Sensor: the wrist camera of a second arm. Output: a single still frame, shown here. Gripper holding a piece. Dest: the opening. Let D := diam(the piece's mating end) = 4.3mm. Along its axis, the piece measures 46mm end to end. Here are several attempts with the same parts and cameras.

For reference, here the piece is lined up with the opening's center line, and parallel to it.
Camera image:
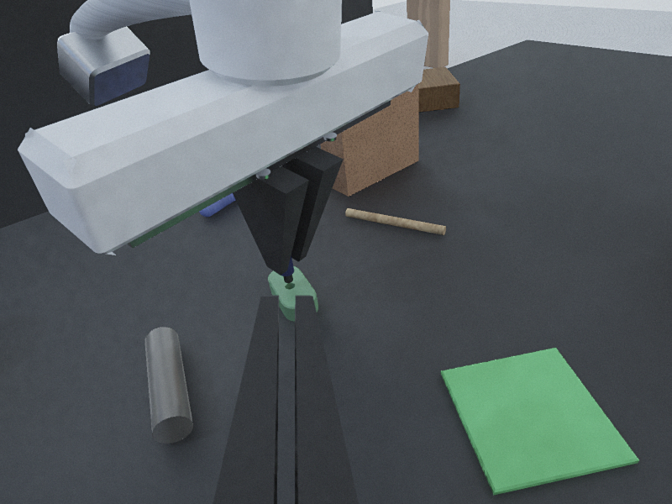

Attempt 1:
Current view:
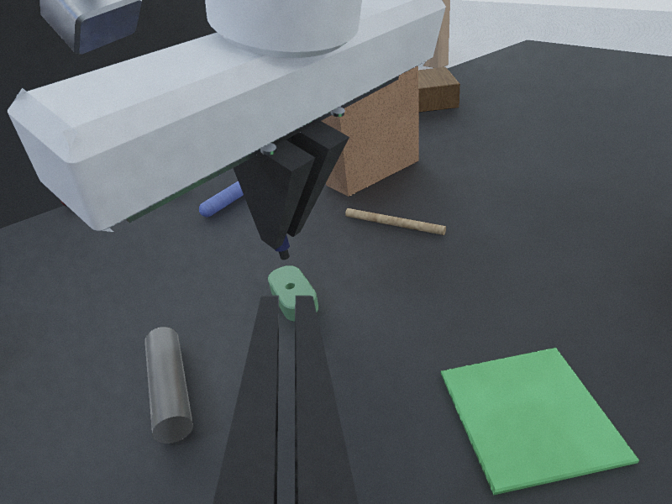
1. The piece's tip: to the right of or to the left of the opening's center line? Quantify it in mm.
right, 1 mm

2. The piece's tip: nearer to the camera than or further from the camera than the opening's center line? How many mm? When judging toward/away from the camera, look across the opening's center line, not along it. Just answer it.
further, 1 mm

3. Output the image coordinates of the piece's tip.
(285, 257)

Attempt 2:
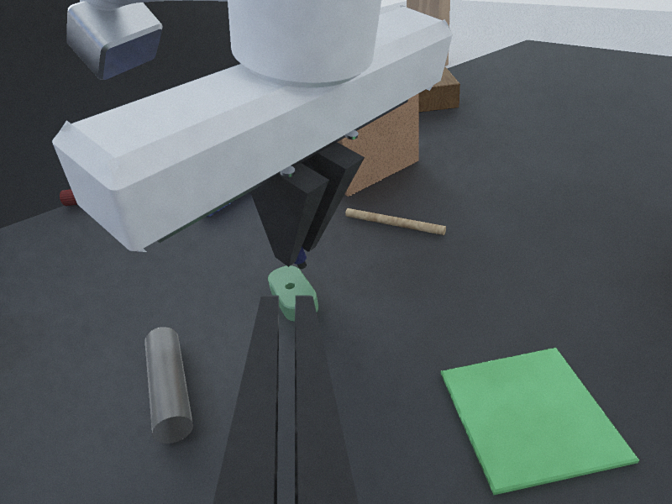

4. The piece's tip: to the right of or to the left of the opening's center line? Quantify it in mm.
right, 8 mm

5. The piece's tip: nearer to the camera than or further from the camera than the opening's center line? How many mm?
further, 6 mm

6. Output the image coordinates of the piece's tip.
(302, 265)

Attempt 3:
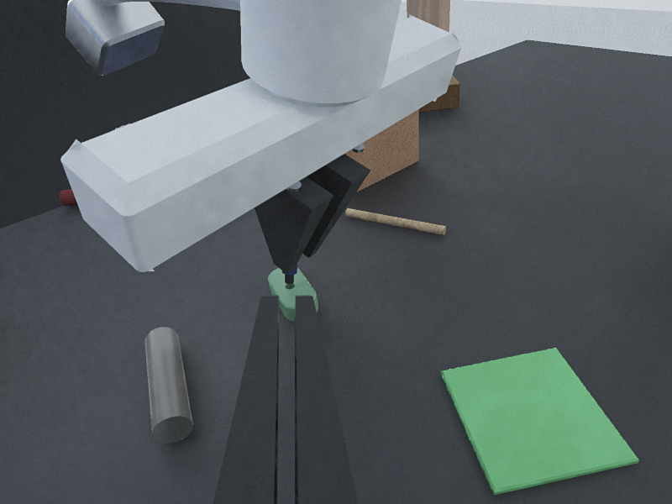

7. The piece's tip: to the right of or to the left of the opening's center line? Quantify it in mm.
0 mm

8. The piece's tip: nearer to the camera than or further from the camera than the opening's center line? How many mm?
nearer, 1 mm

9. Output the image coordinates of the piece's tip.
(289, 282)

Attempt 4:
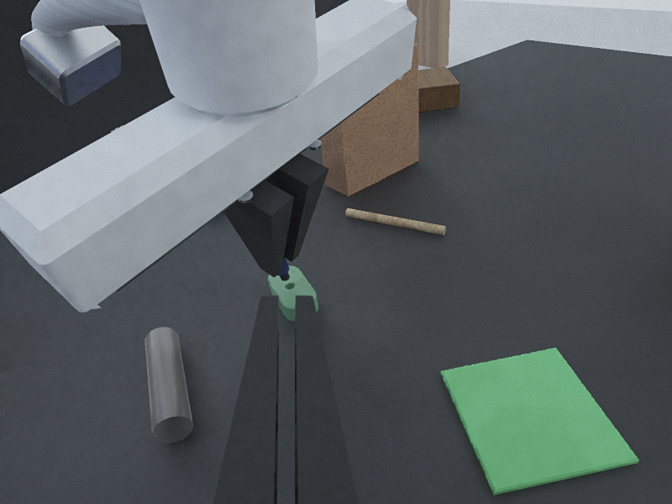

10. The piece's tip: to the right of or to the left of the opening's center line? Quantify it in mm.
left, 1 mm

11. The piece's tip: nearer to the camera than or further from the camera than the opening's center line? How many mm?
further, 1 mm

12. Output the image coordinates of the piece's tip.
(285, 277)

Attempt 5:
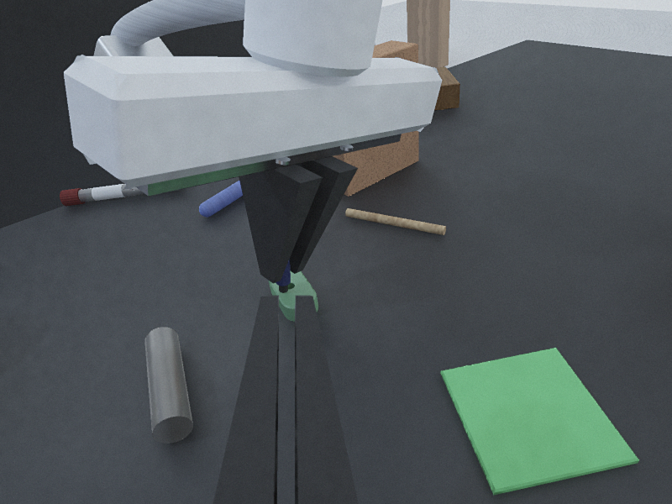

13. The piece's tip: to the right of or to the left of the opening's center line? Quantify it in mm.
left, 3 mm

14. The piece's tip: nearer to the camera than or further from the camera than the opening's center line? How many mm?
nearer, 3 mm

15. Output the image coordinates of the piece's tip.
(283, 290)
